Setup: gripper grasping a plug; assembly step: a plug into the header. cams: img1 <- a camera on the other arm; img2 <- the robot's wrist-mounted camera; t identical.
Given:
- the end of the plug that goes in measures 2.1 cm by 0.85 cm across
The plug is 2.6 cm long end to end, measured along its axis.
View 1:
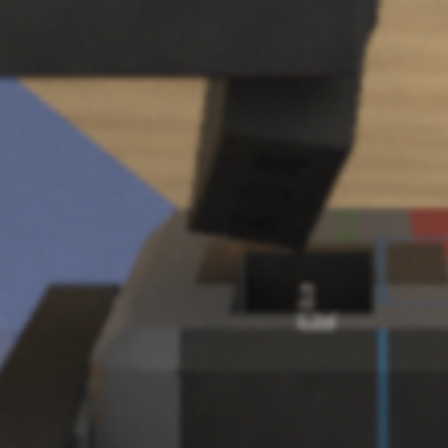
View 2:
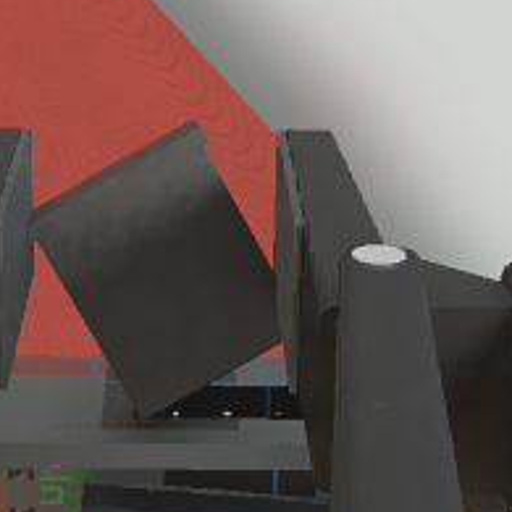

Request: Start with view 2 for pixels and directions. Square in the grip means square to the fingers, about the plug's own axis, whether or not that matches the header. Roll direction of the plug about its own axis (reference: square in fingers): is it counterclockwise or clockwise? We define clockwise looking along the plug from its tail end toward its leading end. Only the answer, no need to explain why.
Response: Counterclockwise
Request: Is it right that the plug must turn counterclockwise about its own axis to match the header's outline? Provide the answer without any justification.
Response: No
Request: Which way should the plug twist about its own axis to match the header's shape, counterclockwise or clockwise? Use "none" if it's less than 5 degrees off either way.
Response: Clockwise
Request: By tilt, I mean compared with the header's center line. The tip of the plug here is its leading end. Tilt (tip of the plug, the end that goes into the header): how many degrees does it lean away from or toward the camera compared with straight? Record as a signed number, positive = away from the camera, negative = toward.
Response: -6°
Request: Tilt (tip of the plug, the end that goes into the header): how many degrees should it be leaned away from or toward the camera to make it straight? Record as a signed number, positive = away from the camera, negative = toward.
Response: 6°
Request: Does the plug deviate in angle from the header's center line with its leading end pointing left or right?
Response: Right
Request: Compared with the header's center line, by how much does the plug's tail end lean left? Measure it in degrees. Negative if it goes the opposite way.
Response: 30
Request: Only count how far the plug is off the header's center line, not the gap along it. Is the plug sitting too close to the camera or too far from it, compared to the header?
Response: Too close
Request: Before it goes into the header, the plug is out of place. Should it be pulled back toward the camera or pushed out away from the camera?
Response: Pushed out
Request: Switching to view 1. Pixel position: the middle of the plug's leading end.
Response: (265, 194)
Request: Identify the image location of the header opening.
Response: (305, 281)
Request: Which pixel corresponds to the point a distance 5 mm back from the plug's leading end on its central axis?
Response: (274, 124)
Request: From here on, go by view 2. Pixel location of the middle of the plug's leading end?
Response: (220, 366)
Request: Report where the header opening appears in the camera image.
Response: (227, 401)
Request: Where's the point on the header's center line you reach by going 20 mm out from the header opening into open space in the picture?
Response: (230, 241)
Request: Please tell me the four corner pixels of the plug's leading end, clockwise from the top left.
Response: (138, 402), (294, 313), (306, 329), (143, 422)
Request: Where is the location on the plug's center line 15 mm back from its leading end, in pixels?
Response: (156, 255)
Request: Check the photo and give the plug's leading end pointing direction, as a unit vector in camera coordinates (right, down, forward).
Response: [0.48, 0.85, 0.19]
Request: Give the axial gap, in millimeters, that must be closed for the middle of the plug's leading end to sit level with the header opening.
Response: 6 mm
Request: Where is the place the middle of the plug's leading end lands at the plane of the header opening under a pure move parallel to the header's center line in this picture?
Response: (219, 411)
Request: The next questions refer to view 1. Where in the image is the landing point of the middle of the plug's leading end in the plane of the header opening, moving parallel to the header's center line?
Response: (265, 278)
